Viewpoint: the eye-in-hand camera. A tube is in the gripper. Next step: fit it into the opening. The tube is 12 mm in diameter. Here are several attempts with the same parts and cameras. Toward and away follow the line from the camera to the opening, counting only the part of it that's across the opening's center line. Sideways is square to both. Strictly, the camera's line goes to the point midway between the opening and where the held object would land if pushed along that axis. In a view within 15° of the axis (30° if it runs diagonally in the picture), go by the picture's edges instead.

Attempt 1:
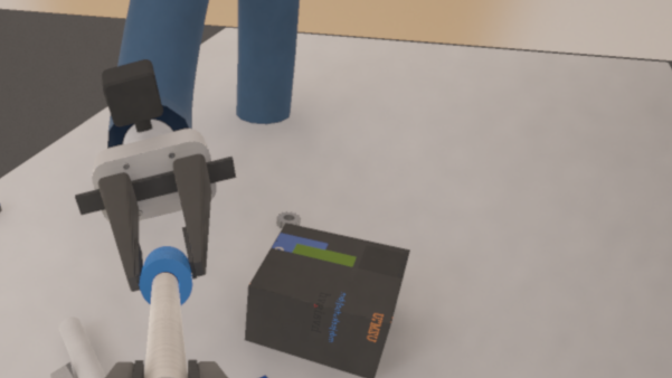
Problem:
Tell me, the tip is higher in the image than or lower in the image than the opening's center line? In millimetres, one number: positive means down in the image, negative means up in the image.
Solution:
-5.5

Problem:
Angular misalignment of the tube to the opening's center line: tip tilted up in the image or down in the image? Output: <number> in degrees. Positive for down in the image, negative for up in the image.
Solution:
0
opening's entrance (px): [166, 284]

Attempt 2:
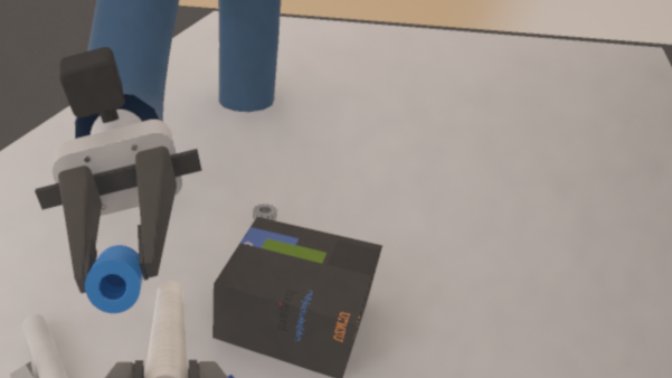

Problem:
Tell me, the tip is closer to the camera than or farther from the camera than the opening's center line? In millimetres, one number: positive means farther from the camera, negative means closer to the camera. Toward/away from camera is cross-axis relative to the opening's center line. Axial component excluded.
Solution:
-5.9

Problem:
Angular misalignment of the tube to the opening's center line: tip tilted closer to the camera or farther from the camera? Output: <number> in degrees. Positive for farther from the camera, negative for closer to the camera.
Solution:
3
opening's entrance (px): [112, 287]

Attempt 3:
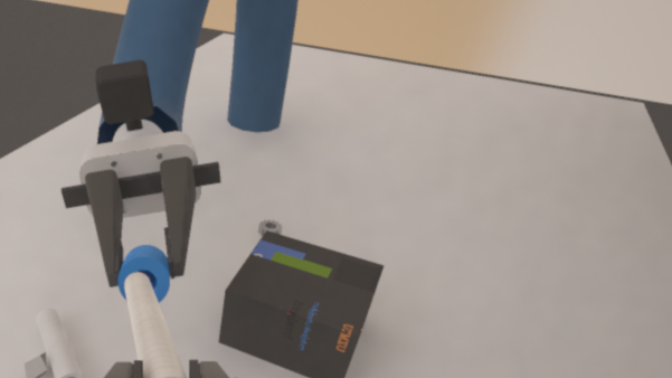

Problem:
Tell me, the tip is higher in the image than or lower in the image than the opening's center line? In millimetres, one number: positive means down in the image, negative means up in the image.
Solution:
-6.2

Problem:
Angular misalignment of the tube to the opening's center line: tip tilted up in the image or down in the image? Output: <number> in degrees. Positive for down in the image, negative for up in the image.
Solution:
0
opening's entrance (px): [143, 282]

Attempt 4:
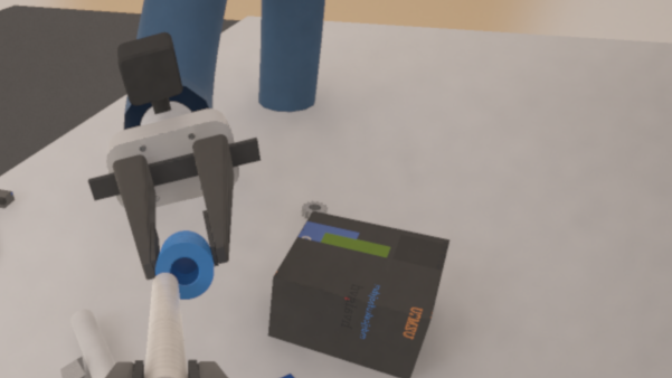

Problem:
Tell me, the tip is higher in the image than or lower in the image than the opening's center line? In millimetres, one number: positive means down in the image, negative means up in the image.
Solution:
6.6

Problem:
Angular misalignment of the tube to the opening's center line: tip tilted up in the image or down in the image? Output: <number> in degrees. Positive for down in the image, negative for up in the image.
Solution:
0
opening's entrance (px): [184, 271]

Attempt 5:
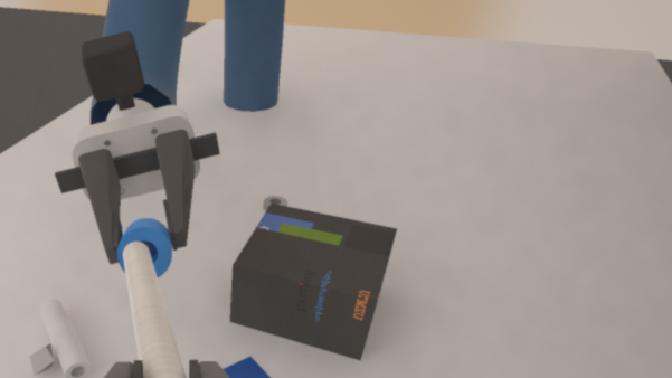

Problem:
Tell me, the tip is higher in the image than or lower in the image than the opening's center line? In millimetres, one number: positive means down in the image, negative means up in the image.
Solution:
-3.8

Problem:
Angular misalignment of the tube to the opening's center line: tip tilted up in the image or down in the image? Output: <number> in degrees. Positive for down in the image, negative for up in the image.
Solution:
-8
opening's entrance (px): [144, 254]

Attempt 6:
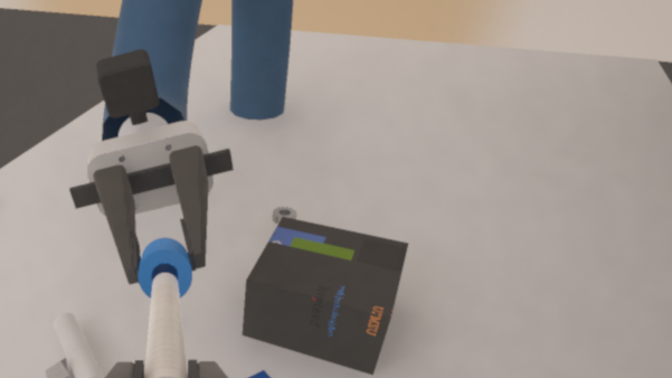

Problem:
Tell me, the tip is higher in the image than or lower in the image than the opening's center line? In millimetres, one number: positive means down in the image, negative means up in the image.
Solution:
0.0

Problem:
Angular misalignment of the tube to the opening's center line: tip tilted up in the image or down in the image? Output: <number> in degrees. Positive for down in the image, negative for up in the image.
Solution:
0
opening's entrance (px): [165, 276]

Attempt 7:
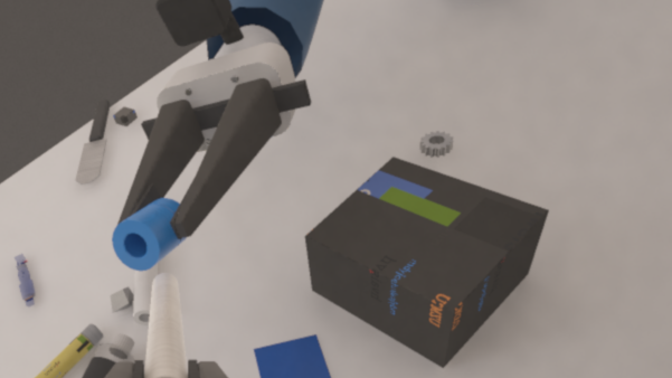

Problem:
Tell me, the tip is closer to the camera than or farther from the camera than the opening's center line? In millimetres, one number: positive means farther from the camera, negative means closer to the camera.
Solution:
-10.8

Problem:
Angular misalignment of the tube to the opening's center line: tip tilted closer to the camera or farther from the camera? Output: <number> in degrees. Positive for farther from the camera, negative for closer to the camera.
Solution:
29
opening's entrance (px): [135, 246]

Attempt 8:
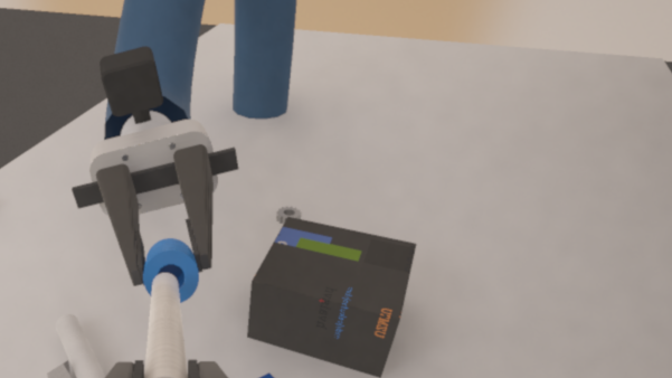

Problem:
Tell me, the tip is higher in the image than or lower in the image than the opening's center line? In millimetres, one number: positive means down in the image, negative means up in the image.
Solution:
0.7

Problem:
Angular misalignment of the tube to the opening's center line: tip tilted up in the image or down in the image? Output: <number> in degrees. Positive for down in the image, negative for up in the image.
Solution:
0
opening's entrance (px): [171, 277]
